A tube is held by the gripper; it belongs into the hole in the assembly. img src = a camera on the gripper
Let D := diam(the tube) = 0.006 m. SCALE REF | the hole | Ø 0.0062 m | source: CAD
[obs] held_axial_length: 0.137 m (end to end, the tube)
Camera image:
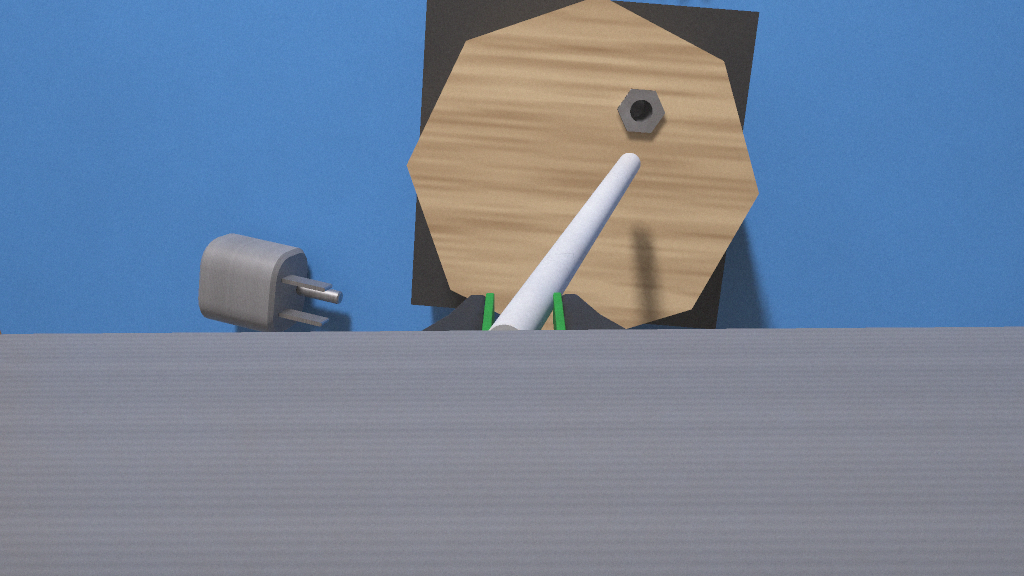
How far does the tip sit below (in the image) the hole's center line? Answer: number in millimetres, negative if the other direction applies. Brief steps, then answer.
Tip at (629,163), hole at (641,111)
Gap along the axis ≈ 9.9 mm
Pushed straight in, it lands at (626,159)
Its miss has a component of 48.4 px toward the bottom of the picture
Scale that way ≈ 3.6 px/mm
Offset = 48.4 / 3.6 = 13.4 mm
Answer: 13.4

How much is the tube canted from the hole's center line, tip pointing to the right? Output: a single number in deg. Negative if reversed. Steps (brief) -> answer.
Tip at (629,163)
50 mm back along its center line: (602,203)
If it were straight, that would be at (651,191)
The difference has a component of 48.6 px to the left
At about 4.54 px/mm, that's 48.6 / 4.54 = 10.7 mm
Its rear end leans asin(10.7 / 50) = 12° that way, so its tip points to the right
Answer: 12

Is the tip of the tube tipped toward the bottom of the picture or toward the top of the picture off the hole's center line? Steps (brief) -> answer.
Tip at (629,163)
50 mm back along its center line: (602,203)
If it were straight, that would be at (651,191)
The difference has a component of 13.2 px toward the bottom of the picture
At about 4.49 px/mm, that's 13.2 / 4.49 = 2.9 mm
Its rear end leans asin(2.9 / 50) = 3° that way, so its tip points toward the top of the picture
Answer: Up

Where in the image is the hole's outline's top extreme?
(641,99)

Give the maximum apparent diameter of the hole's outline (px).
23

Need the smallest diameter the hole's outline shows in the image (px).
22

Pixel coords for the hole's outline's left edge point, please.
(630,111)

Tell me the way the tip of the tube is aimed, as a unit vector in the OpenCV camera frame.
[0.24, -0.30, 0.92]

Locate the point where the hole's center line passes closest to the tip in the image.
(645,113)

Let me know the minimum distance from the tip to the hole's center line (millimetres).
14.0
